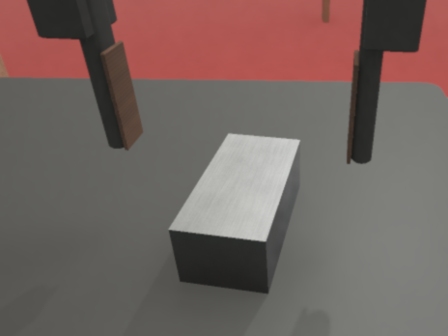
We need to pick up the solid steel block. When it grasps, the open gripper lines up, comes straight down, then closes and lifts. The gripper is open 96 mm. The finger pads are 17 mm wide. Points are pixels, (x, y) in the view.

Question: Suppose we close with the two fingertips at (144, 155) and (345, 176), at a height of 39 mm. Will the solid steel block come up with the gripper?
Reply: No
